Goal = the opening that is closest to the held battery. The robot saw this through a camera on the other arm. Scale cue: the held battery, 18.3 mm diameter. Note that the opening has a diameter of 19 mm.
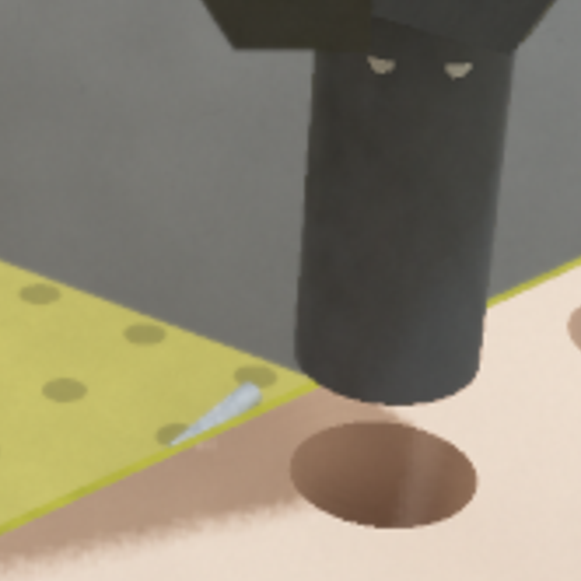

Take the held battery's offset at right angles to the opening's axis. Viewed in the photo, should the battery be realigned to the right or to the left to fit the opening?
Right

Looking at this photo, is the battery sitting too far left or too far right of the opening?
It's sitting too far left.
